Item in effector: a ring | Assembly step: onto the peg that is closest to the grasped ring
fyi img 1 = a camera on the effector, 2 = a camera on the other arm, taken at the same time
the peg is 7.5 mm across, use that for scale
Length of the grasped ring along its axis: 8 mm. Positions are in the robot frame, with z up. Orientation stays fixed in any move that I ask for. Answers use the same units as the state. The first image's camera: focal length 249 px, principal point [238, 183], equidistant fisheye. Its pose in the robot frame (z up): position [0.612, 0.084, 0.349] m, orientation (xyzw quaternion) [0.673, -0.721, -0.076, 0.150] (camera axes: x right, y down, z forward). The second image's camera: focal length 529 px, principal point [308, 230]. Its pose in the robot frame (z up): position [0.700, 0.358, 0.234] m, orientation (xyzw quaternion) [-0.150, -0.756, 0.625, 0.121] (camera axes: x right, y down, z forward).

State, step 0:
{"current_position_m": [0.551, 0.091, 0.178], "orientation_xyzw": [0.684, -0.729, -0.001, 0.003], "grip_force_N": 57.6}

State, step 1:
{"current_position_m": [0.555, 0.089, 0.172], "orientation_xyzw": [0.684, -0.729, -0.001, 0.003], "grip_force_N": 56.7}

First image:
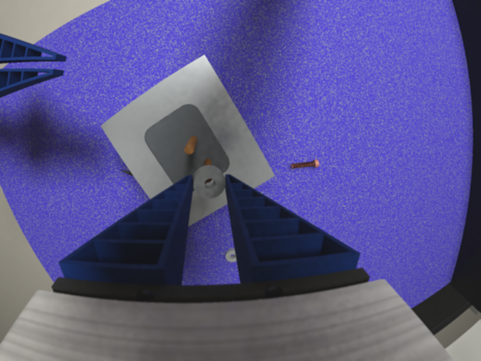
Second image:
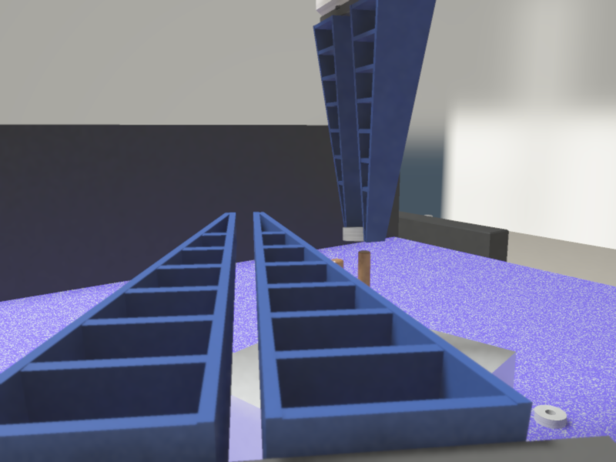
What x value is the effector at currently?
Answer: 0.555
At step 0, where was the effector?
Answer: [0.551, 0.091, 0.178]
